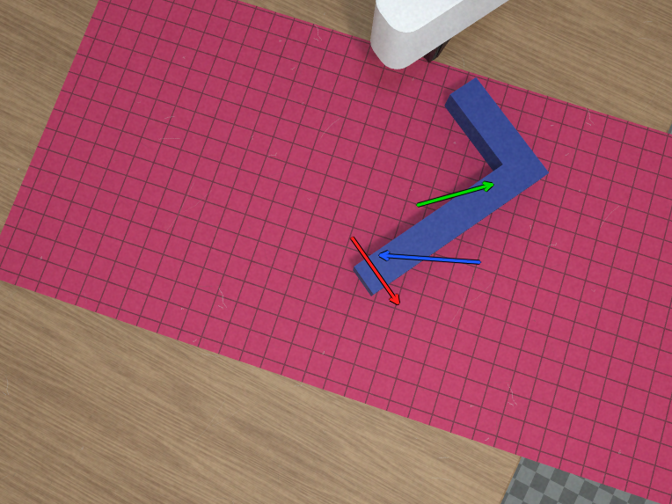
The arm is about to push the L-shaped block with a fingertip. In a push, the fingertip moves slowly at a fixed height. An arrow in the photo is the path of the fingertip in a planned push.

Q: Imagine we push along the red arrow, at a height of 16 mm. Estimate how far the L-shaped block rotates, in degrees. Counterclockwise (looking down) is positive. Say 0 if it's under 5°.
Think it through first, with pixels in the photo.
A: The push goes from (352, 238) to (397, 303).
In the photo, it goes mostly down.
The center of mass is at (460, 193).
The push's line passes left of the center of mass.
Pushing down, left of the center of mass, turns it counterclockwise.
Answer: 20
